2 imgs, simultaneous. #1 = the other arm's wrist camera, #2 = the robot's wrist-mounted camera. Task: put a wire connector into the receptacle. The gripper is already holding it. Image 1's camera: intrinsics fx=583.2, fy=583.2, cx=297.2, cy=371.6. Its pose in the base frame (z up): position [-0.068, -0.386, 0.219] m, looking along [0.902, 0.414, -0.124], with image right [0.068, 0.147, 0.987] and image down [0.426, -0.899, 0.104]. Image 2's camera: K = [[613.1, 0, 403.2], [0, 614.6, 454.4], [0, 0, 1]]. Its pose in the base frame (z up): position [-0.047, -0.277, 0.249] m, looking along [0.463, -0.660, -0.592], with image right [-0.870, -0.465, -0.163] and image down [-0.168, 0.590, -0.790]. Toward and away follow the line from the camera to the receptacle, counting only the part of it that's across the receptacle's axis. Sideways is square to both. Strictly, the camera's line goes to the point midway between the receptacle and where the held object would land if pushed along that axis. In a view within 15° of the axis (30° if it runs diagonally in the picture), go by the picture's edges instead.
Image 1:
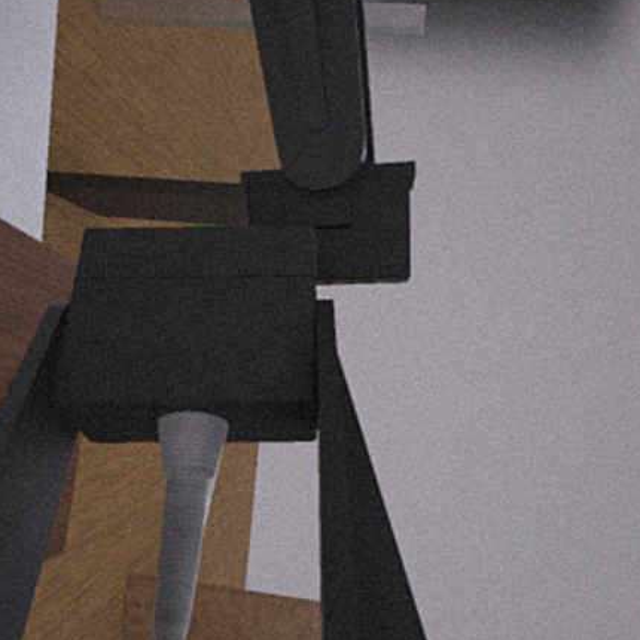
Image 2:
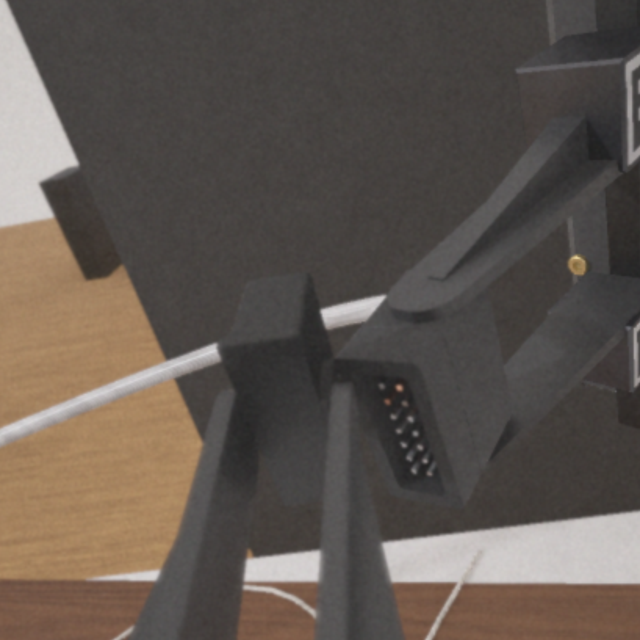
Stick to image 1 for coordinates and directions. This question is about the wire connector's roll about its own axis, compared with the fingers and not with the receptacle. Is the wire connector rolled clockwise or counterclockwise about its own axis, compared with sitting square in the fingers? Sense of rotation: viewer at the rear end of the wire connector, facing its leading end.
counterclockwise
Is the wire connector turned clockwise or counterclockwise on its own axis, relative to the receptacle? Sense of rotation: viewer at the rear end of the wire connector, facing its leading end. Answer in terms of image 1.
clockwise
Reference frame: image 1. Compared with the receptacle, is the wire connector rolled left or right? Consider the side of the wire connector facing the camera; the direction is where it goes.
left
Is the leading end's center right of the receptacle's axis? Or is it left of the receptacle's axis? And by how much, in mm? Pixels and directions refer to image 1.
right, 18 mm
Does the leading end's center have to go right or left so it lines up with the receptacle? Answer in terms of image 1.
left
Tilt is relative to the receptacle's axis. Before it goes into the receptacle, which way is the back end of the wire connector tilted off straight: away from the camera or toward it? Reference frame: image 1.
The back end is tilted 28° toward the camera.
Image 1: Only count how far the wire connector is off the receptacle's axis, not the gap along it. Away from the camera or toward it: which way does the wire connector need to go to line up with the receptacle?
toward
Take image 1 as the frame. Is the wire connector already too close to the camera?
No
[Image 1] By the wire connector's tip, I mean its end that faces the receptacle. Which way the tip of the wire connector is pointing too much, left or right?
It points too much to the right.
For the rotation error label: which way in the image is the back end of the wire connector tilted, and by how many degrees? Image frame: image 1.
Left, 3°
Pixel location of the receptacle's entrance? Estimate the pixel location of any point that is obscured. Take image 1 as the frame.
(207,260)
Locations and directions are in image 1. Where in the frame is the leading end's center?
(330,283)
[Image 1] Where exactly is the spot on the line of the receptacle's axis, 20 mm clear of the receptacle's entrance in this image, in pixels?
(216,152)
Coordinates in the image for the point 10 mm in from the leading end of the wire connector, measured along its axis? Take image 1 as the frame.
(329,217)
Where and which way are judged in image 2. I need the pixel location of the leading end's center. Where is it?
(302,353)
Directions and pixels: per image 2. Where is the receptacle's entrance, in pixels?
(402,439)
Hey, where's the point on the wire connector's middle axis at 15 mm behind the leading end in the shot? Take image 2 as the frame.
(291,423)
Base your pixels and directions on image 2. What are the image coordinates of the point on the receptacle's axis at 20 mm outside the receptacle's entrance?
(337,541)
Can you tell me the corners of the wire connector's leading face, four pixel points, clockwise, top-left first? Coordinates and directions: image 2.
(244,280), (310,269), (350,415), (296,422)
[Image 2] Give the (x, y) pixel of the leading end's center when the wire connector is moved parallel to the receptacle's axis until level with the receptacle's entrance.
(311,342)
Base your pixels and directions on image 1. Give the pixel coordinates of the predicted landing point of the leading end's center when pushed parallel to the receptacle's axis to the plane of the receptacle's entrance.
(330,297)
